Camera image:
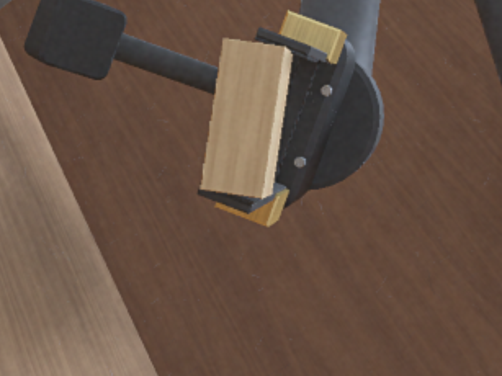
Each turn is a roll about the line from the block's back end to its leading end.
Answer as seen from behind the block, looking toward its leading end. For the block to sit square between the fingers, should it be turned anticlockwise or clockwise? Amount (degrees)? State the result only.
anticlockwise, 12.2°
